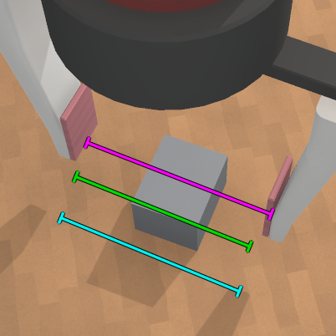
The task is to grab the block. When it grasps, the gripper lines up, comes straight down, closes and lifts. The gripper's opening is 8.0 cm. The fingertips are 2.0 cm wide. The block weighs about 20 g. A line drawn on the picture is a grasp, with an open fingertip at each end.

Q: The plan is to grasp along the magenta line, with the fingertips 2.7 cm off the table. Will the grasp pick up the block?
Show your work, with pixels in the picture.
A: Open fingertips: [87, 142] and [271, 214]
Way in: clear.
Between the pads: nothing. They close 0.4 cm short of it.
Answer: No
